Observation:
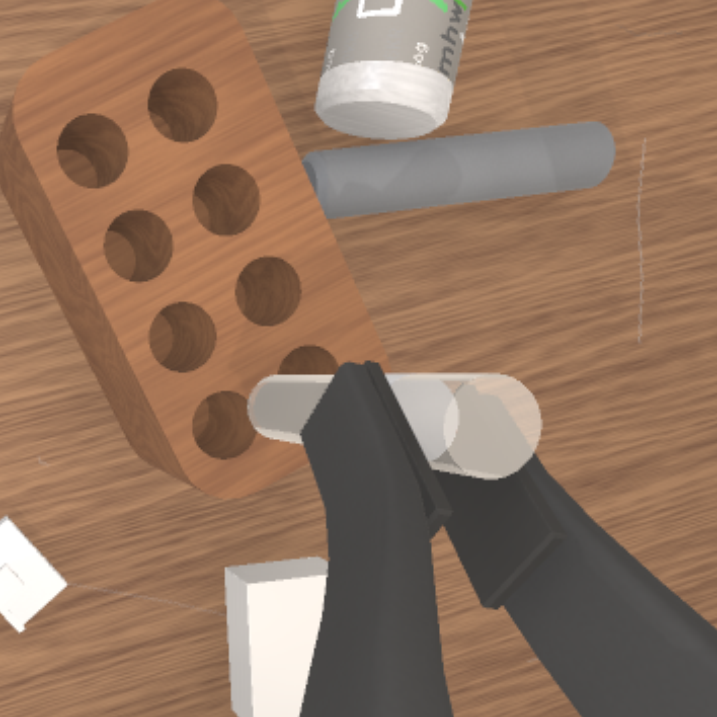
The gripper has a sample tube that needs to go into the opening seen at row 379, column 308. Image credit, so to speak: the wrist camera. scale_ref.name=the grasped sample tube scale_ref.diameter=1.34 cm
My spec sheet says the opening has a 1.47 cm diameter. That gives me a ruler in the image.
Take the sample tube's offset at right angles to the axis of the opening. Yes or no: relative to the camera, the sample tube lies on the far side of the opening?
No
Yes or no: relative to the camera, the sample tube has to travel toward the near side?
No
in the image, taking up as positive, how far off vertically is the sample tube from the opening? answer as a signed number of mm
-7 mm
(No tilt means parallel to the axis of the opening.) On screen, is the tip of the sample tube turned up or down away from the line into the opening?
down
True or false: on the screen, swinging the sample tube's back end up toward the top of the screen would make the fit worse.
True
